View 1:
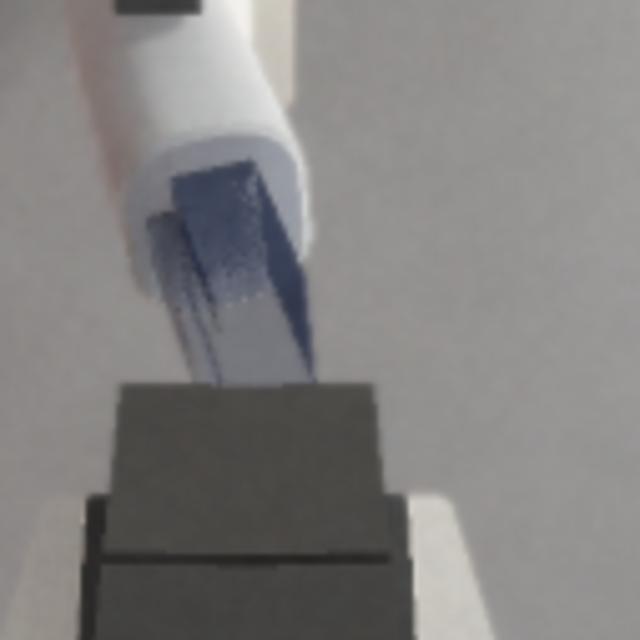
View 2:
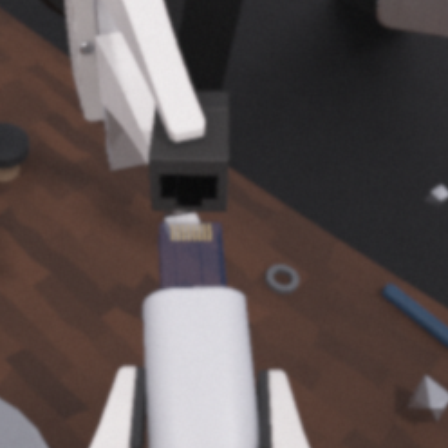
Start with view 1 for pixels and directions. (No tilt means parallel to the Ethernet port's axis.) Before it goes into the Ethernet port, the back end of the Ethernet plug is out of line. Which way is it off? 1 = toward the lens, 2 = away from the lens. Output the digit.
1

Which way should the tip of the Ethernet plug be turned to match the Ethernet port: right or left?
Left

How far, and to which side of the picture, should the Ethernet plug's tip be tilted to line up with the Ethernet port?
14.2° to the left

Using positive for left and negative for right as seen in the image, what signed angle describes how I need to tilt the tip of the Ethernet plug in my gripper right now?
14.2°

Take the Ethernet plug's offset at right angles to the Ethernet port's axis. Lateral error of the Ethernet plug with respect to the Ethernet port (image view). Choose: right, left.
Right

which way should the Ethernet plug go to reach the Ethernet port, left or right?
left
